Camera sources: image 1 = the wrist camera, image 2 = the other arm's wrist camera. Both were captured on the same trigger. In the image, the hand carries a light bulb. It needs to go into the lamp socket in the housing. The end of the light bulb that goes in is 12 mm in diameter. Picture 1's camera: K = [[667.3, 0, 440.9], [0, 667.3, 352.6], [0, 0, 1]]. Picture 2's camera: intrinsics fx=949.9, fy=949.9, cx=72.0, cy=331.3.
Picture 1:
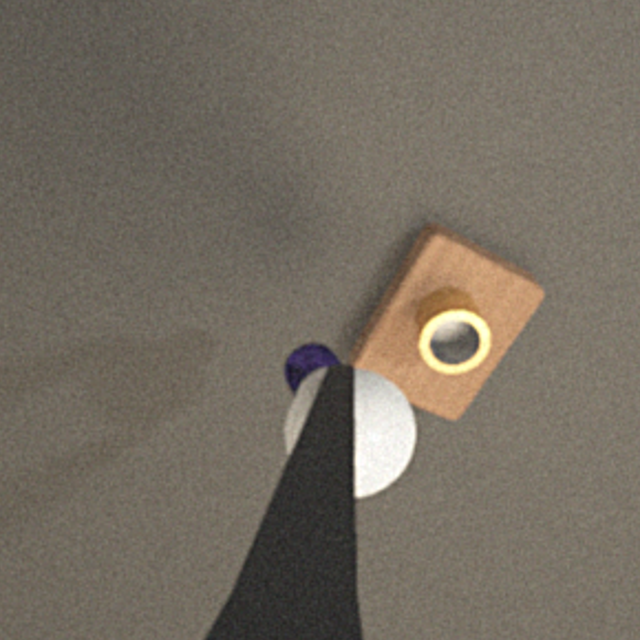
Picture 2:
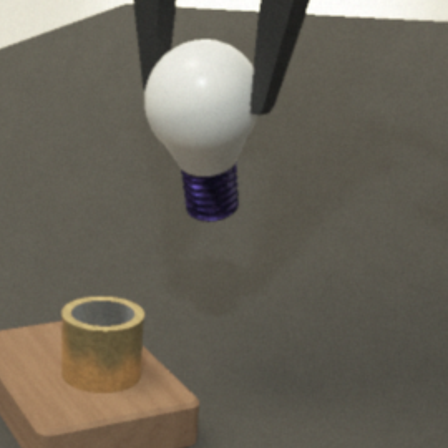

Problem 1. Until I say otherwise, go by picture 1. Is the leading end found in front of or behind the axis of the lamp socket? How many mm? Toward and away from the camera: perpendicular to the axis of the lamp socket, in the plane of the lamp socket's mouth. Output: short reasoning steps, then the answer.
Picture 1: leading end at (309, 366), lamp socket at (455, 343)
Picture 2: leading end at (212, 207), lamp socket at (102, 313)
Let g be the gap along the axis, d the offset away from picture 1's camera, and s the offset to the right in picture 1
s ≈ -33.0 mm
In picture 1 it looks -4.1 mm out along the axis: 0.5 g + 0.85 d + 0.18 s = -4.1
In picture 2 it looks 23.8 mm out along the axis: 0.91 g + 0.22 d - 0.35 s = 23.8
Solving: g = 15.1 mm, d = -6.7 mm
Answer: 6.7 mm in front
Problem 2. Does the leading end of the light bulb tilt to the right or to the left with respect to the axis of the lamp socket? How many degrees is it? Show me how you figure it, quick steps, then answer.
Leading end at (309, 366)
30 mm back along its center line: (358, 443)
If it were straight, that would be at (302, 455)
The difference has a component of 55.5 px to the right
At about 5.78 px/mm, that's 55.5 / 5.78 = 9.6 mm
Its tail end leans asin(9.6 / 30) = 19° that way, so its leading end points to the left
Answer: 19 deg left
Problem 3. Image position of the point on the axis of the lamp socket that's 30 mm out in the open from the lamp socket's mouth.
(476, 414)
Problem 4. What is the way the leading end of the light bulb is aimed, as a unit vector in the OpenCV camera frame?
[-0.44, -0.44, 0.78]
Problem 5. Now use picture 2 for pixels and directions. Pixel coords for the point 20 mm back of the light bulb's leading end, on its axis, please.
(204, 126)
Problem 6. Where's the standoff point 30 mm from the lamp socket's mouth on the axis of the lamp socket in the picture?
(107, 169)
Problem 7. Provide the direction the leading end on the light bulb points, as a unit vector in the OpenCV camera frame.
[0.17, 0.74, 0.65]
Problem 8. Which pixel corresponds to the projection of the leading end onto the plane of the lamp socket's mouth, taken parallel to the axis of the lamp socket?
(207, 271)
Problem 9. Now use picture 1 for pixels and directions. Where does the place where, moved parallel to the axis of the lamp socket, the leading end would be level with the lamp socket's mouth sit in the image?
(312, 332)
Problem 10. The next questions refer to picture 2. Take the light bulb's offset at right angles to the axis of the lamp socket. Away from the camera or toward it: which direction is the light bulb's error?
Away from the camera.
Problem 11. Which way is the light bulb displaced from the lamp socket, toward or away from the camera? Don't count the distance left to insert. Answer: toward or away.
away
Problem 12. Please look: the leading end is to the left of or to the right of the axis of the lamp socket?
Right
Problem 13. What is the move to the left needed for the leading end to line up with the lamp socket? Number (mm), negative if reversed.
+21.8
